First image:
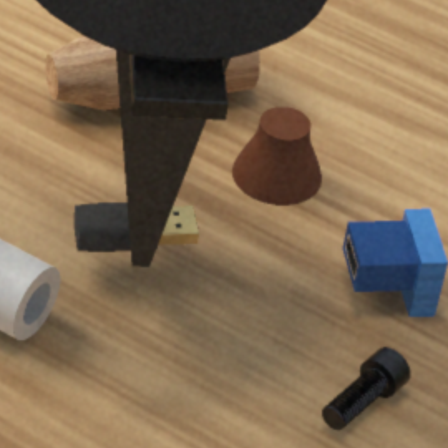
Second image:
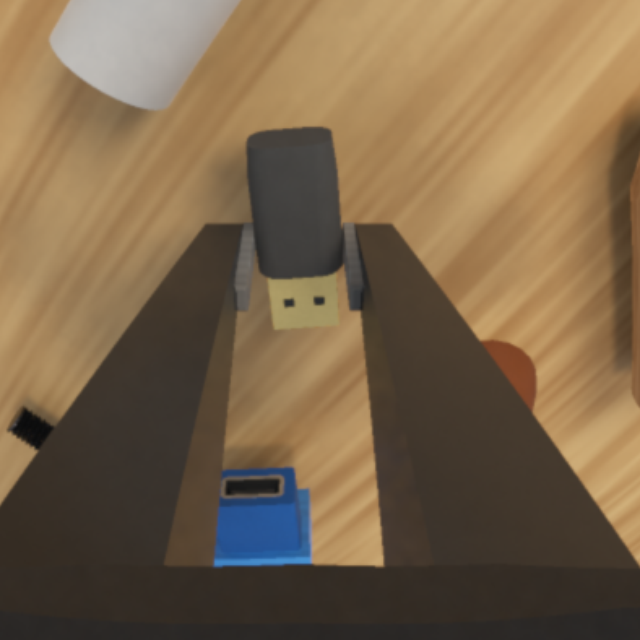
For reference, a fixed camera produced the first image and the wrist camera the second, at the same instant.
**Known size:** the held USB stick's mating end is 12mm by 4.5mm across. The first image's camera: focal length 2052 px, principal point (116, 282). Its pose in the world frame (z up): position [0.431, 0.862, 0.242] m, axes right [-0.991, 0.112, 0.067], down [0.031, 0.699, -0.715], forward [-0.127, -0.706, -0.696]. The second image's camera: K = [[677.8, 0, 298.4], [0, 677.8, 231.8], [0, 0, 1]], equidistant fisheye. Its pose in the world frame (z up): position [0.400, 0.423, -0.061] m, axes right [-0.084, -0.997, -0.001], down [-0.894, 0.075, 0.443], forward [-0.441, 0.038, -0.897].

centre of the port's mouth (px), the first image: (351, 256)
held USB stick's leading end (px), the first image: (195, 224)
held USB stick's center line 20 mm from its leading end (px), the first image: (128, 226)
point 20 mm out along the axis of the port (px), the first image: (283, 258)
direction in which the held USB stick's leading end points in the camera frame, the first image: [0.99, -0.03, 0.13]
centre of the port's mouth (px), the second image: (252, 486)
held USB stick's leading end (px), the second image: (306, 321)
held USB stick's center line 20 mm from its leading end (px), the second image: (297, 222)
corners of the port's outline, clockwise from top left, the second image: (226, 480), (280, 478), (279, 493), (224, 495)
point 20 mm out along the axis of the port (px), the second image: (240, 421)
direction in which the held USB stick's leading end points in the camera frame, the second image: [0.08, 0.89, 0.44]
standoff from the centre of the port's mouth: 43.6 mm
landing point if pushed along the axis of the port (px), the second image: (321, 483)
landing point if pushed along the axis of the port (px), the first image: (341, 220)
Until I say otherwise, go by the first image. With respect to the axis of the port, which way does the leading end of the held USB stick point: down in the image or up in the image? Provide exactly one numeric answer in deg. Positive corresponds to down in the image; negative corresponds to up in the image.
0
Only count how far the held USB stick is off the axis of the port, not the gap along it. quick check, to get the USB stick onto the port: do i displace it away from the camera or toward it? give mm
toward the camera, 11.1 mm
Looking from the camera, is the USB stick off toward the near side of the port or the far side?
Far side
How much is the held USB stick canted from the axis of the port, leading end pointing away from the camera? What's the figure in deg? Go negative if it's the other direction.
0
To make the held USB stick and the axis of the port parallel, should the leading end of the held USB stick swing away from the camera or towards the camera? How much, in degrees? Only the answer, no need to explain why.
0°
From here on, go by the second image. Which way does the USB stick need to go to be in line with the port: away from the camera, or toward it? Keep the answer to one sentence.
It needs to go away from the camera.
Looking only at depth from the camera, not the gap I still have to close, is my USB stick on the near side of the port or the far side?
It's on the near side.
